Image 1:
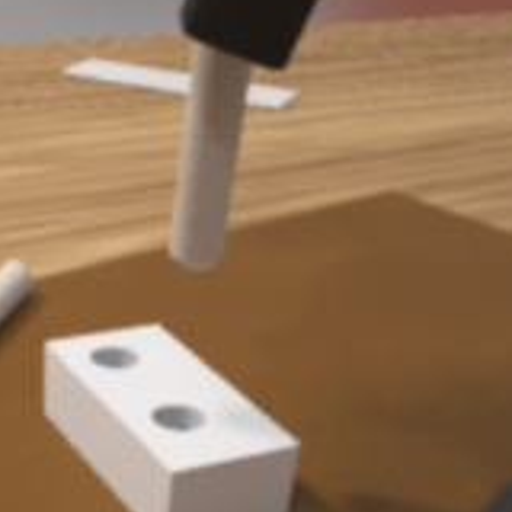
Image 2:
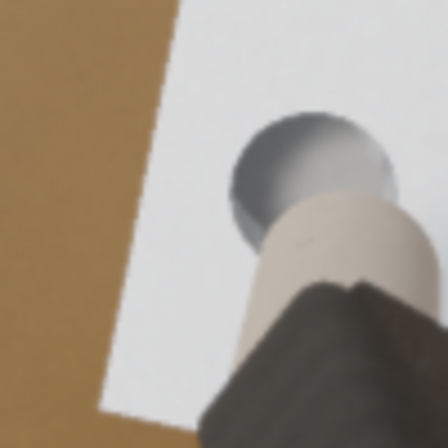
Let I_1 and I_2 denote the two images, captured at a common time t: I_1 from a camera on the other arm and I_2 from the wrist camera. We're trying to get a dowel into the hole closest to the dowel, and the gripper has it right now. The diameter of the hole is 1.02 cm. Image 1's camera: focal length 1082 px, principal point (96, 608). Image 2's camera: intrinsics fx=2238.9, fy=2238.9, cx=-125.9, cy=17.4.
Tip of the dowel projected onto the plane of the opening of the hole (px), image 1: (178, 414)
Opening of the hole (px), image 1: (178, 417)
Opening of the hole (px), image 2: (313, 194)
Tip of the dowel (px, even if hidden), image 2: (349, 267)
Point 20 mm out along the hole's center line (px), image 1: (190, 311)
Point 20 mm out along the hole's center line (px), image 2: (328, 253)
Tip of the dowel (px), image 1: (194, 258)
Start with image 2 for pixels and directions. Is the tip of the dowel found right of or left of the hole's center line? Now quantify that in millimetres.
Right, 1 mm
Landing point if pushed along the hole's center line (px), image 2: (323, 180)
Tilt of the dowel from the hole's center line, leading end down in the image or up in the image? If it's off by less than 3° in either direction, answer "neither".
Up
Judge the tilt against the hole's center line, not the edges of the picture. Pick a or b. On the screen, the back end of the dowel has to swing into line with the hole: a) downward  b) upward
b
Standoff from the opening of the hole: 29 mm
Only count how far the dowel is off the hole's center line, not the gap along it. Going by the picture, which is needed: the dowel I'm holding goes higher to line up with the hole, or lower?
lower
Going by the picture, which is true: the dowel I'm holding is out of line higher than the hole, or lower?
higher
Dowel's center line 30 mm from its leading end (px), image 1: (221, 69)
